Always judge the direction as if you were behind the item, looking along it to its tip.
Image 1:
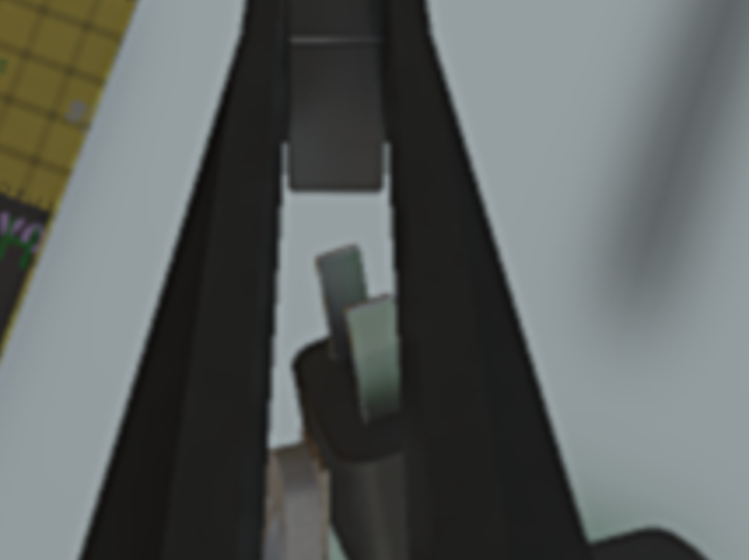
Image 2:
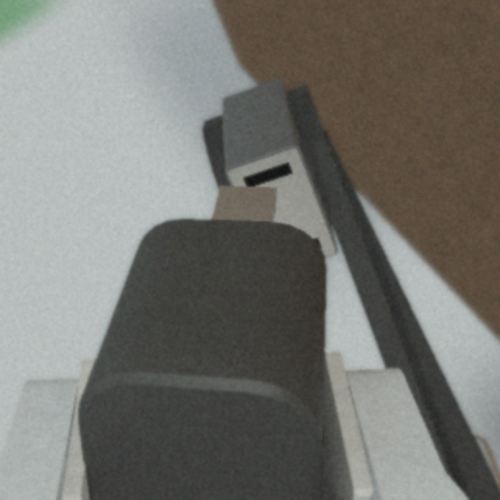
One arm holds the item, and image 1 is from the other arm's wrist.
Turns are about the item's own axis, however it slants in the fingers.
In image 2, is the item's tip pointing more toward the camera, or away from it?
Away
